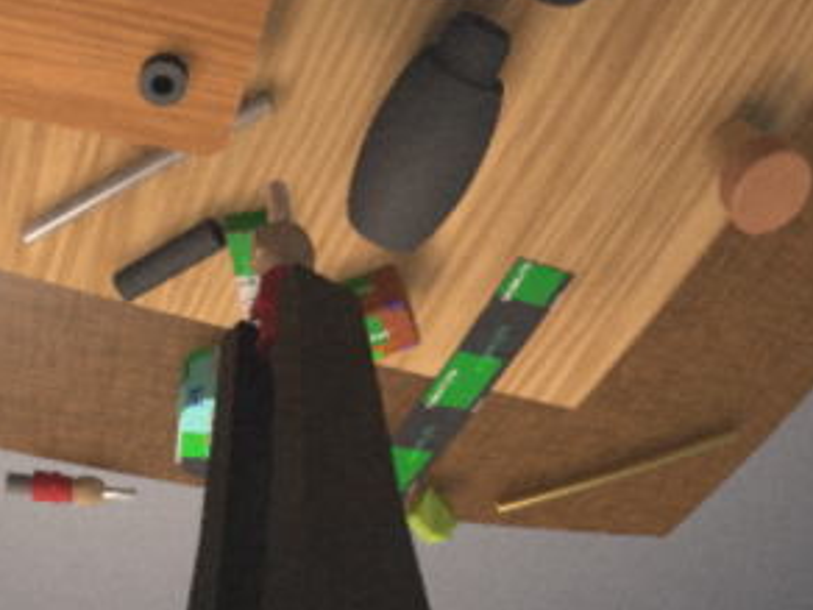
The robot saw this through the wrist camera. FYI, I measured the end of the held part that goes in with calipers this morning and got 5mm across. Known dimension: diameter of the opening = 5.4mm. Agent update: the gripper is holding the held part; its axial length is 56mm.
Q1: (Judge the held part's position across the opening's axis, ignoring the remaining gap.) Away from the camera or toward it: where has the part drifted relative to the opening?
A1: Away from it
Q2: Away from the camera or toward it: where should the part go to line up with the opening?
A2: Toward it
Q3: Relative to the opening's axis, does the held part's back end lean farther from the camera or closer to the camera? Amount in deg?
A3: Farther, 12 deg
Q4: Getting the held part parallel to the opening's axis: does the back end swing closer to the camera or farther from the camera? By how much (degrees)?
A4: Closer, 12 deg
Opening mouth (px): (162, 85)
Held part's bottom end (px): (276, 187)
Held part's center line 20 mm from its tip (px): (283, 254)
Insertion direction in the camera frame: [-0.04, -0.63, 0.78]
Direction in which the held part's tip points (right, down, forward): [-0.07, -0.78, 0.62]
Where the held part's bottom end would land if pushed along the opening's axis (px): (274, 164)
